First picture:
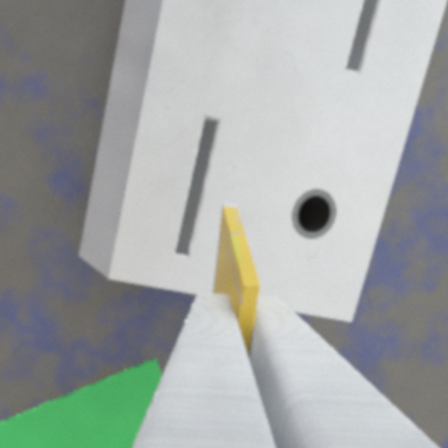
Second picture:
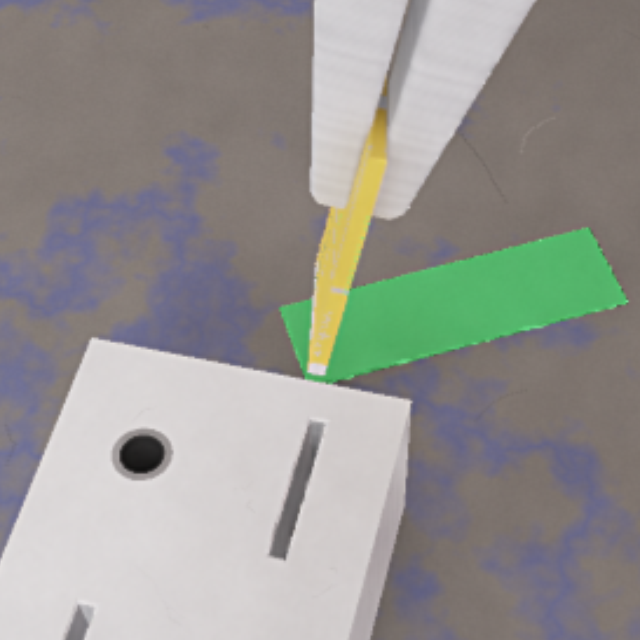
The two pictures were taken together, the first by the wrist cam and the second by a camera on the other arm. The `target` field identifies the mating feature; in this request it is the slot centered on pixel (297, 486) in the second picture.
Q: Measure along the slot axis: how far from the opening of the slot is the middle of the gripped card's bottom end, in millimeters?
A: 24.9 mm
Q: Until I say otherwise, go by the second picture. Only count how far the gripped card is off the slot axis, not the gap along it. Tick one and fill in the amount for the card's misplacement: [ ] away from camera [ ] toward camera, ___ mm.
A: Away from camera, 11.7 mm
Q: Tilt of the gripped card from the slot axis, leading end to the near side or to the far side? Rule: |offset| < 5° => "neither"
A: Near side
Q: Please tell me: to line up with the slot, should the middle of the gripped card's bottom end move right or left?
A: Left
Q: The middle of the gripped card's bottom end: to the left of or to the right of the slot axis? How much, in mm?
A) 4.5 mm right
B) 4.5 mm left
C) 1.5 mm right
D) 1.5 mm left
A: A
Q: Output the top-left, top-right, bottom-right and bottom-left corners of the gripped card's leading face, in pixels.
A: x=315, y=262, x=329, y=265, x=323, y=376, x=307, y=373
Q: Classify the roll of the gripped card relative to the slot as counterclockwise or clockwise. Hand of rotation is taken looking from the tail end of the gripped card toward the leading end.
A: Counterclockwise
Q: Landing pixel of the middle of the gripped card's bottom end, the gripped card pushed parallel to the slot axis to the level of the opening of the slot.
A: x=323, y=419
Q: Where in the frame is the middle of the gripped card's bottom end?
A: x=319, y=317
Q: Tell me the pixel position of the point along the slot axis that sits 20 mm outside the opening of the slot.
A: x=291, y=410
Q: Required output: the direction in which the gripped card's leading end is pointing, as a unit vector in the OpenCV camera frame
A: [-0.23, 0.61, 0.76]
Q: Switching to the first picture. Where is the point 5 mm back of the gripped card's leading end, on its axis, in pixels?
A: x=222, y=288
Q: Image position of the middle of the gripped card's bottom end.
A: x=220, y=276
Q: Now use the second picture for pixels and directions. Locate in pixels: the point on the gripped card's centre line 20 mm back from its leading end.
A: x=354, y=191
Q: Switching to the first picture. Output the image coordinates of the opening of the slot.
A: x=196, y=188
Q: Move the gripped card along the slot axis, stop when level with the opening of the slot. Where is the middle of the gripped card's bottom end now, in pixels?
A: x=177, y=255
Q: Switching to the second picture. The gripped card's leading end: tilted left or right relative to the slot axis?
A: Left
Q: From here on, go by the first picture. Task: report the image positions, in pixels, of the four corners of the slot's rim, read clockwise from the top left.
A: x=205, y=117, x=218, y=120, x=188, y=256, x=175, y=253
